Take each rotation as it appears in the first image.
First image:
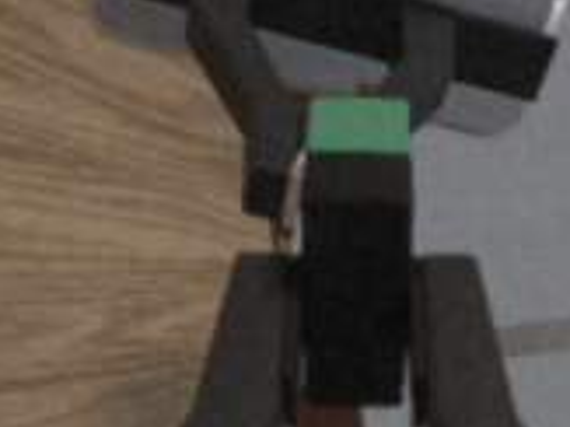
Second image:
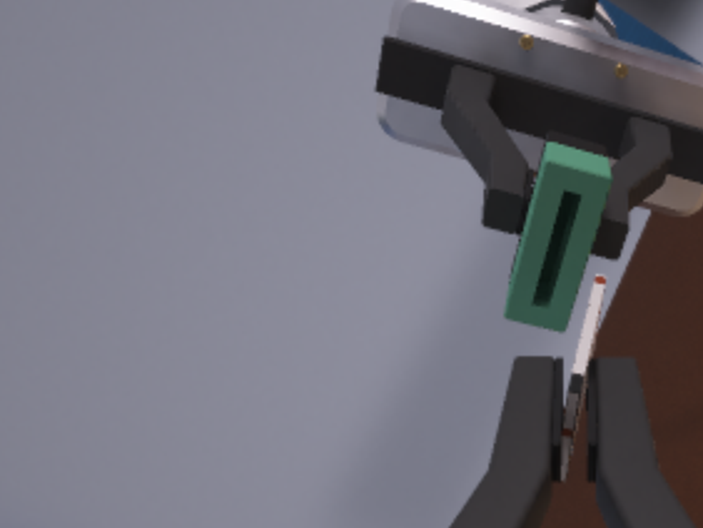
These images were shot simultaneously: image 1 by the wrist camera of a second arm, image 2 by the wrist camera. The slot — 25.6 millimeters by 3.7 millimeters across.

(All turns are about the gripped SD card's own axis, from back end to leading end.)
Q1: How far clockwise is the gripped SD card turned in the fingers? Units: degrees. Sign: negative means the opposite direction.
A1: -6
